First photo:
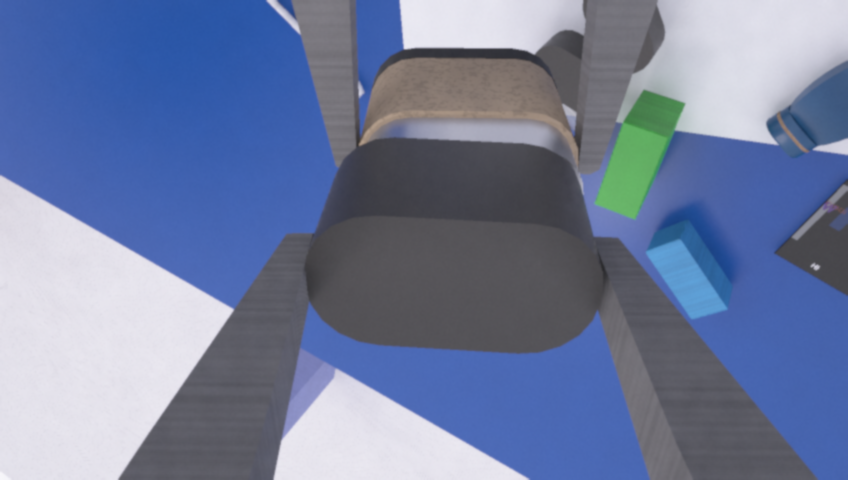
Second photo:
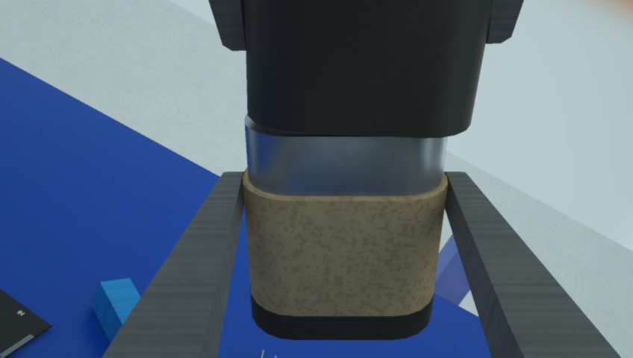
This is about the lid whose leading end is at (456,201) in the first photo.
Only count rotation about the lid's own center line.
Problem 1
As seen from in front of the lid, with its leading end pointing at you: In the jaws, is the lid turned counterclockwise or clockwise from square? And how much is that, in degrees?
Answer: 0°
